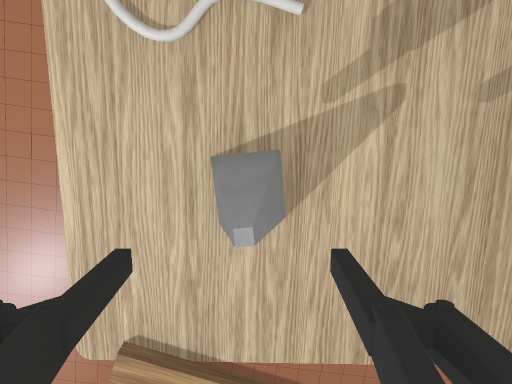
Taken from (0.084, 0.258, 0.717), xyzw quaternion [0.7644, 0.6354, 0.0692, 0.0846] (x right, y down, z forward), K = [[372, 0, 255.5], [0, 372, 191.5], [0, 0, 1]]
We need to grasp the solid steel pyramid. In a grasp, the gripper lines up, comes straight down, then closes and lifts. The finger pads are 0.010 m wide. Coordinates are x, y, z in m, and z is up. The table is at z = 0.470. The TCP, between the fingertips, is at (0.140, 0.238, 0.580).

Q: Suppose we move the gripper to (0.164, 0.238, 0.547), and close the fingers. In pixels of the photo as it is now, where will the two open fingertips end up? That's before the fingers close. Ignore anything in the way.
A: (167, 279) and (325, 279)

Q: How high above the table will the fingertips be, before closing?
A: 0.077 m

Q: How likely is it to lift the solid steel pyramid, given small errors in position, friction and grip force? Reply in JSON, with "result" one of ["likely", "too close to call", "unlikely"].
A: {"result": "unlikely"}

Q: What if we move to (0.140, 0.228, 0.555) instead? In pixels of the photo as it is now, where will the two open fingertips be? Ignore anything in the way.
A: (128, 242) and (298, 242)

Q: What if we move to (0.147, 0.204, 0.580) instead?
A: (53, 292) and (248, 292)
